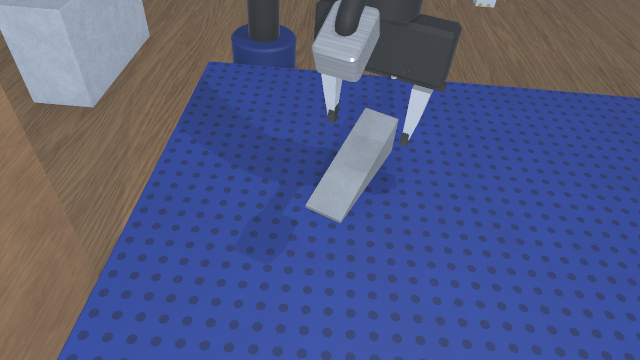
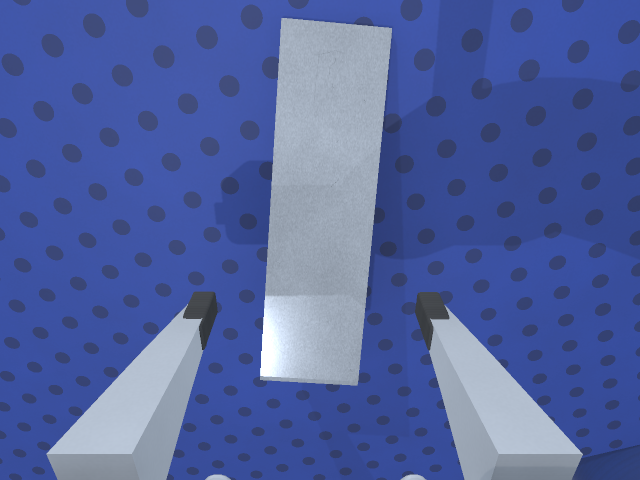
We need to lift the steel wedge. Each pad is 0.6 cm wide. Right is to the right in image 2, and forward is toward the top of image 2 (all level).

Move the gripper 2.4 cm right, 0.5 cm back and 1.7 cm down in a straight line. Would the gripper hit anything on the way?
Yes.
